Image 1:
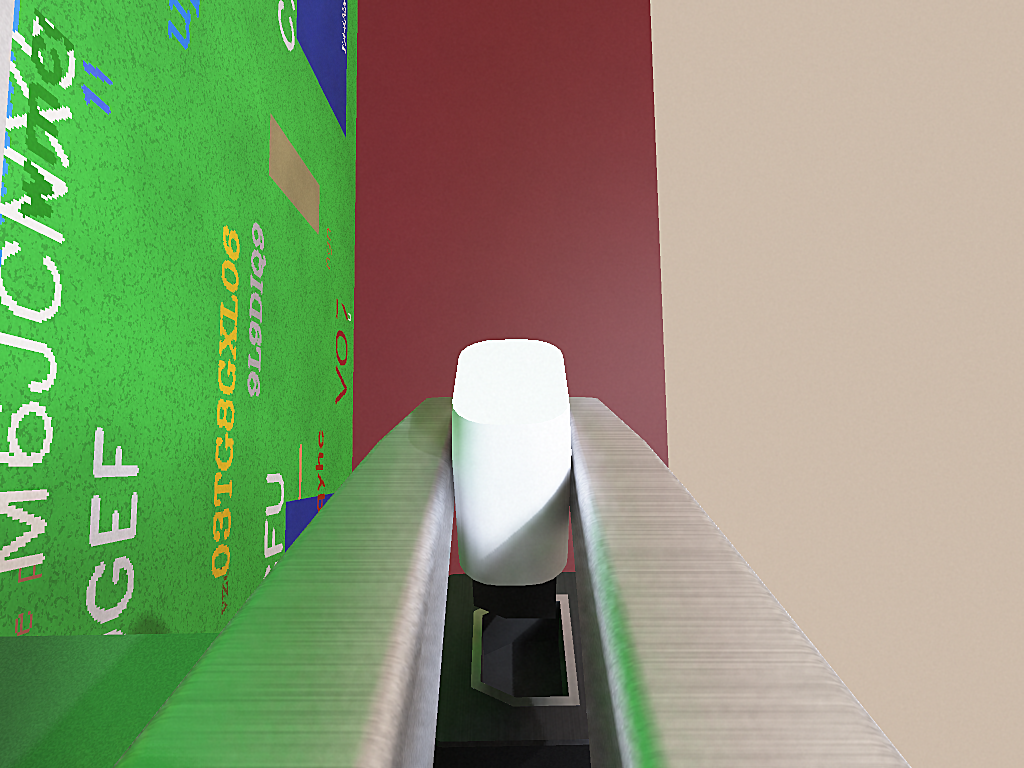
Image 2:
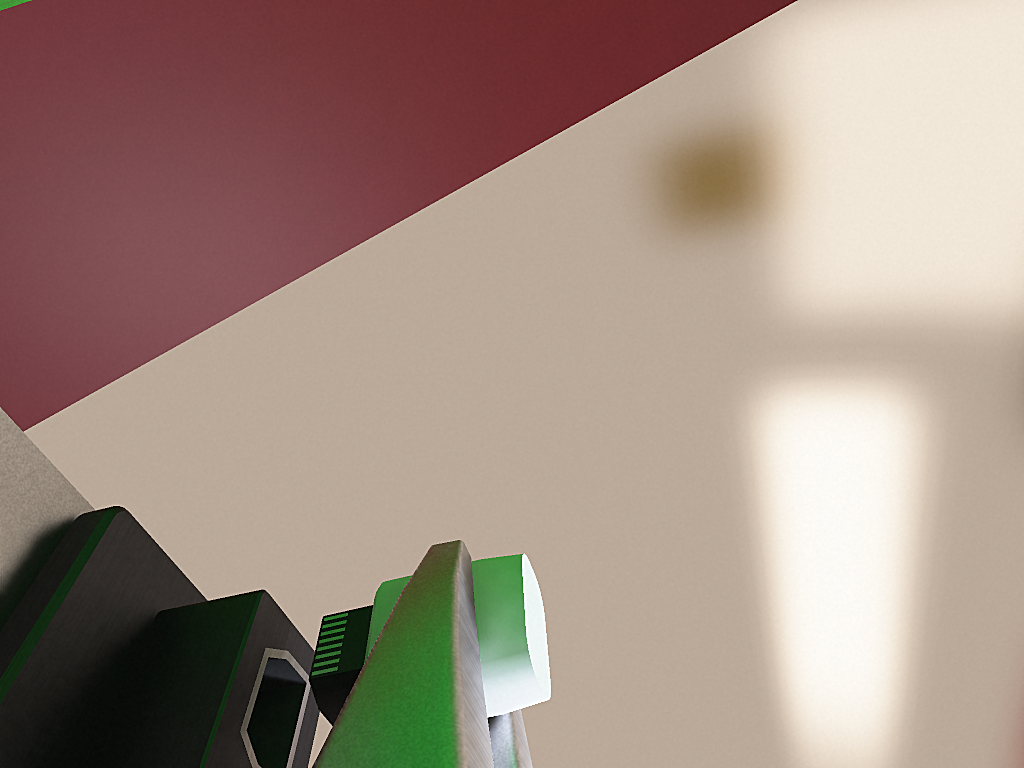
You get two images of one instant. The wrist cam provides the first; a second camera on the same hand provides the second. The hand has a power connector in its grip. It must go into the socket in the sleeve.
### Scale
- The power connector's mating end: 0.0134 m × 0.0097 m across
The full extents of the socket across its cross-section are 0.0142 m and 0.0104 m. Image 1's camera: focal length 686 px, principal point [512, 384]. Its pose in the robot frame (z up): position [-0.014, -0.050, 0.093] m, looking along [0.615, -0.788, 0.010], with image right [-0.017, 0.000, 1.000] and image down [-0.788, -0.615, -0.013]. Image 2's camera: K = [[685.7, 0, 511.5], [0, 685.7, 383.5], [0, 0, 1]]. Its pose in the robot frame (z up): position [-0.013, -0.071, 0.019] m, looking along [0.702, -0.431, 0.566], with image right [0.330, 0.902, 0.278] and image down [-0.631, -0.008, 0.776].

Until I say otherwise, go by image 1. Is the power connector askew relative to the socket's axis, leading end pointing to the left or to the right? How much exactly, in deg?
0 degrees

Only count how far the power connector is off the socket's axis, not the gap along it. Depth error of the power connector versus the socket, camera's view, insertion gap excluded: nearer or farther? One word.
farther

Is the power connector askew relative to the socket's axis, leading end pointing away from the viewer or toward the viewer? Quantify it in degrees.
toward, 1 degree

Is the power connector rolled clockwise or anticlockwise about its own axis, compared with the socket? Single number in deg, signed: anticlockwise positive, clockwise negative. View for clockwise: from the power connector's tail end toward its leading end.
-1
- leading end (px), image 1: [514, 577]
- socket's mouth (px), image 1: [522, 646]
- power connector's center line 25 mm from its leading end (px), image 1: [511, 408]
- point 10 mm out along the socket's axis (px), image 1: [523, 590]
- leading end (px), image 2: [330, 667]
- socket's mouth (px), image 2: [276, 712]
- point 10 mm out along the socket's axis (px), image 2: [346, 700]
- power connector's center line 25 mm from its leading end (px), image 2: [507, 629]
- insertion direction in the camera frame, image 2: [-0.96, 0.23, 0.15]
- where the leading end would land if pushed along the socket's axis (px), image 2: [282, 676]
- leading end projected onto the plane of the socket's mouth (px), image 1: [514, 616]

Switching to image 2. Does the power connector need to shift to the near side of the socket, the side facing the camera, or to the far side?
near
